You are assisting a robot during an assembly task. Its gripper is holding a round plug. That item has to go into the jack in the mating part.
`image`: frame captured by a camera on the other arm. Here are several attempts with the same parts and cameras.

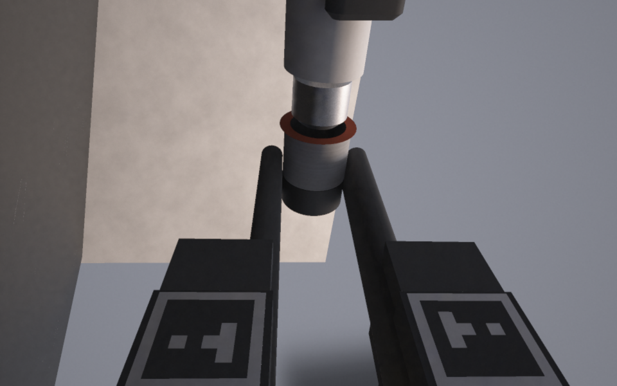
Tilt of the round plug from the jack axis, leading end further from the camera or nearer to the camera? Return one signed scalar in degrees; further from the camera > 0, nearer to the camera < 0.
0
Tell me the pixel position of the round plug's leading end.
[318, 120]
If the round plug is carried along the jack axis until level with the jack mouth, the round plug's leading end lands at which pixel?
[318, 124]

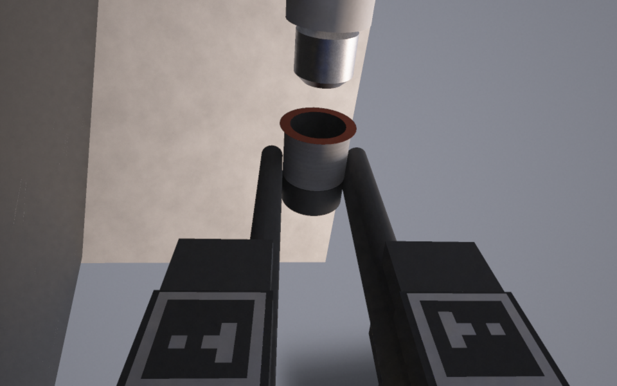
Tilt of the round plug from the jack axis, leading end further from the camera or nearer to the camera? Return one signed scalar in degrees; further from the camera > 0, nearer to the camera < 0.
0
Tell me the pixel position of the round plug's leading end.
[322, 80]
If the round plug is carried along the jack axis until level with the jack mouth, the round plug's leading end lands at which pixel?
[318, 124]

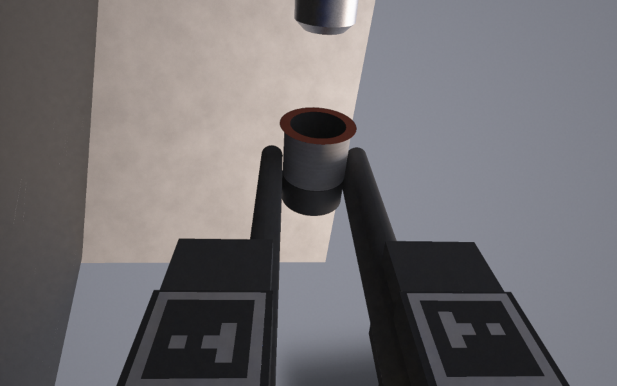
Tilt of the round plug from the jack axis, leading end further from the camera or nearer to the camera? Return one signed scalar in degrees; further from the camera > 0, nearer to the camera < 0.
-2
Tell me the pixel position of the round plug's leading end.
[324, 29]
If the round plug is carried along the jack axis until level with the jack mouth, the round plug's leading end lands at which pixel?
[316, 116]

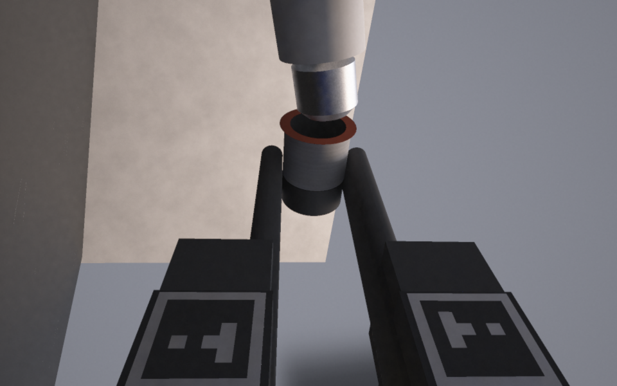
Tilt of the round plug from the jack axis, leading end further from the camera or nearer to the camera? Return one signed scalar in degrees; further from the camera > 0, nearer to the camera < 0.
-5
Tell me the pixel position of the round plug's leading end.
[328, 113]
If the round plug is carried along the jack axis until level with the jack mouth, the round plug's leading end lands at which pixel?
[325, 137]

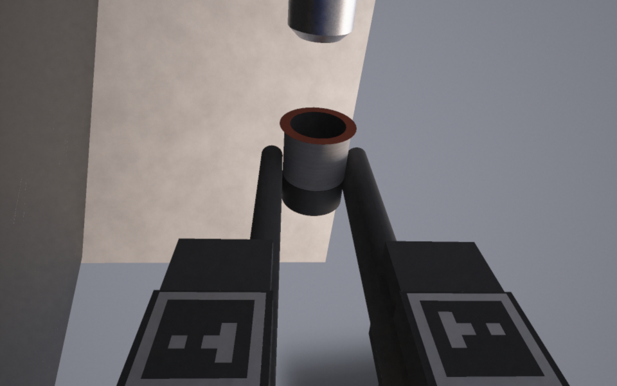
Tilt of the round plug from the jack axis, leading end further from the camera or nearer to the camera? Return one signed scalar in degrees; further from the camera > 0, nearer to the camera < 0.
0
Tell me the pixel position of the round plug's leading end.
[319, 35]
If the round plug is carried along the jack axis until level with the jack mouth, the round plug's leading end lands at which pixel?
[311, 129]
